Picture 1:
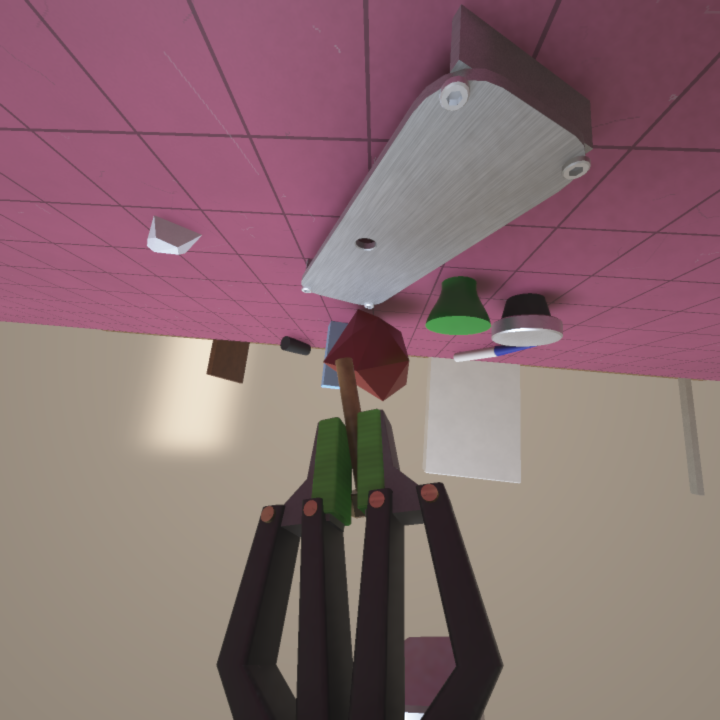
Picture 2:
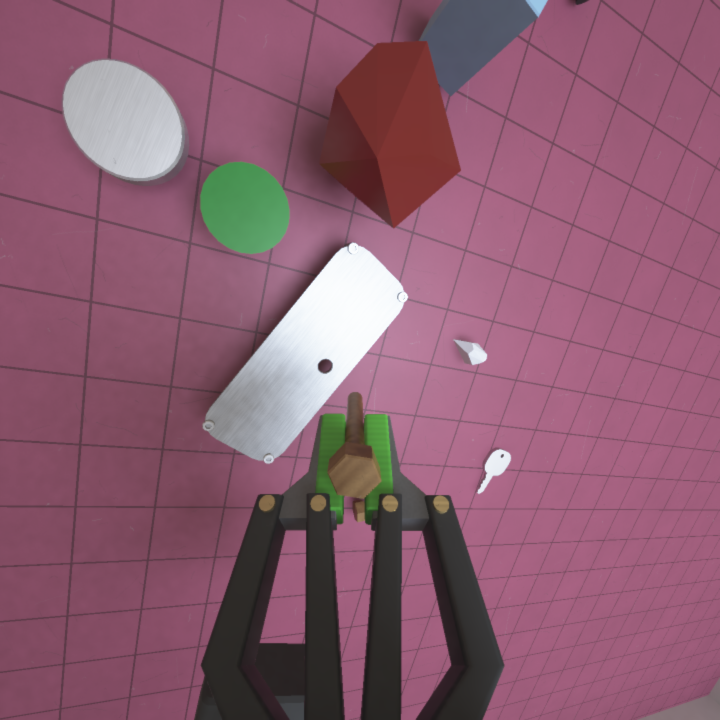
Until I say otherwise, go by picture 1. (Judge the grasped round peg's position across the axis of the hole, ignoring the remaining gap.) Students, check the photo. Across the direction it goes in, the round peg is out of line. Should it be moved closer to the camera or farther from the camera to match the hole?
Closer
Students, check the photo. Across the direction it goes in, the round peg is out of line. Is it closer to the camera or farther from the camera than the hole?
Farther
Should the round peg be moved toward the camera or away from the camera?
toward the camera
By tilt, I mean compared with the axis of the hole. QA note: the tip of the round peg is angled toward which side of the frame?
Left
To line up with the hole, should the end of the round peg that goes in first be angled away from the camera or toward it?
toward
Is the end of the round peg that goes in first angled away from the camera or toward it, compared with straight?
away
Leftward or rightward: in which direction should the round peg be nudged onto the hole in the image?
Rightward
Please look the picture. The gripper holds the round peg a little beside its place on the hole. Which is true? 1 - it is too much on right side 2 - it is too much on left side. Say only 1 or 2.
2
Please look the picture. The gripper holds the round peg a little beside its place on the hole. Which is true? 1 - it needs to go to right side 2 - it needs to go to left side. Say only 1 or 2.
1
